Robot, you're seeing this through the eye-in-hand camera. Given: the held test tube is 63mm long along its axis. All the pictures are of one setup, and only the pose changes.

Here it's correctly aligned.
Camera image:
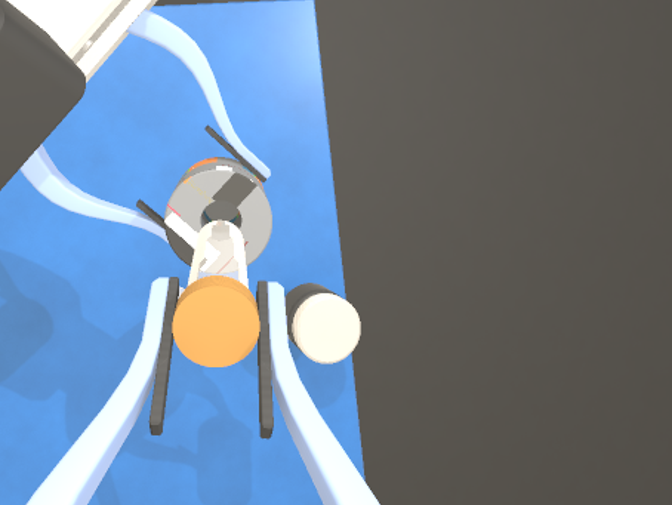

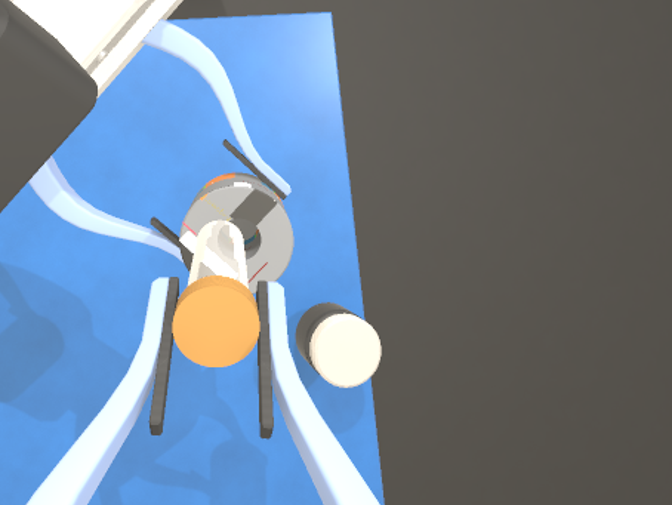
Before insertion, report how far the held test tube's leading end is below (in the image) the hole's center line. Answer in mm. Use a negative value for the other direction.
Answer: -3.9
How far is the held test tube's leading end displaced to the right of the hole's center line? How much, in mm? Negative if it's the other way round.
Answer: -6.6

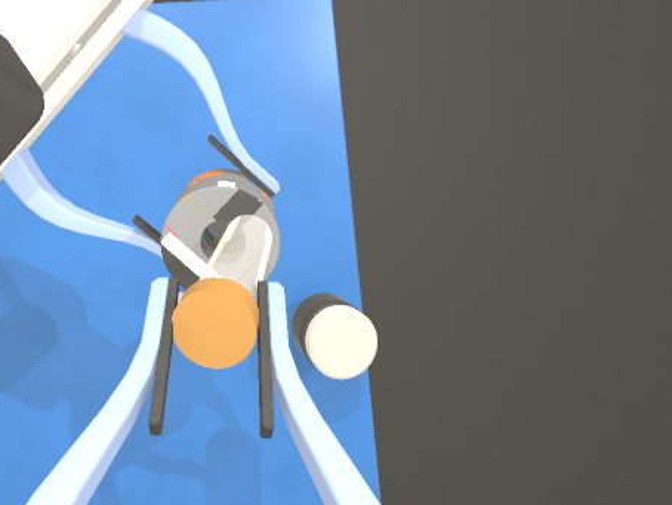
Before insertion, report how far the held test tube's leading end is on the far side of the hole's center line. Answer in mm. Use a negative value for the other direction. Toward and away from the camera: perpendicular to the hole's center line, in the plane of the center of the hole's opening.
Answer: -5.5
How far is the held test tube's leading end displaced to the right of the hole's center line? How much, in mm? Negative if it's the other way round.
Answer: 9.0
